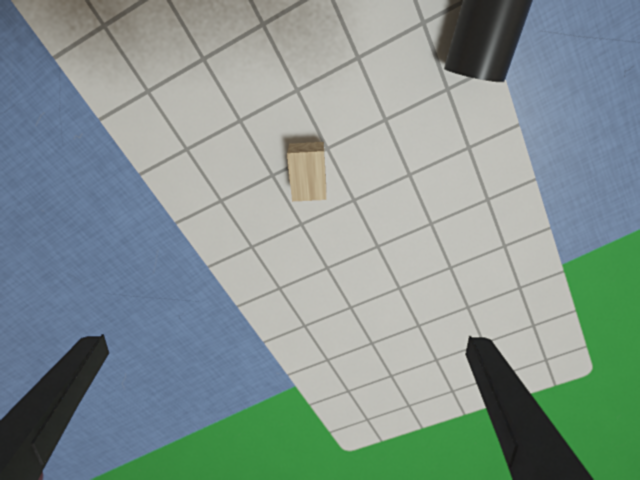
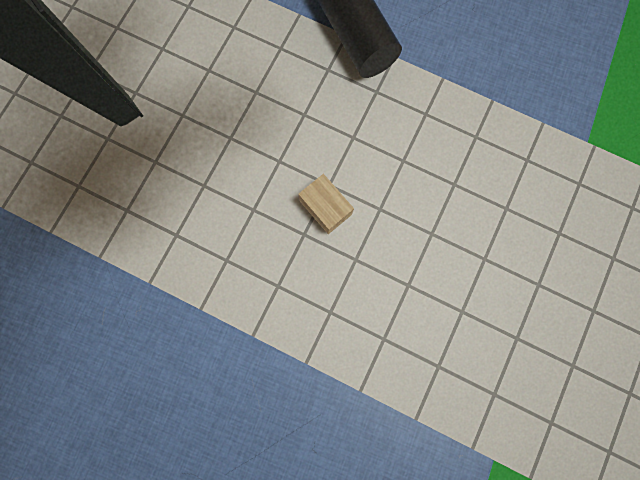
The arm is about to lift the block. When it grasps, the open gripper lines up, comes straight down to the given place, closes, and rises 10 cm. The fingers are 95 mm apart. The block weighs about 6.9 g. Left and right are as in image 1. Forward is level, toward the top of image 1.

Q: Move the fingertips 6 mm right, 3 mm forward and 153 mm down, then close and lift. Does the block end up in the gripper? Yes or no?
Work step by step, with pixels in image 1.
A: Open fingertips: [231, 152] and [401, 152]
Their height above the table: 21 mm
Way in: clear.
Between the pads: nothing. They close 3 mm short of it.
Answer: No
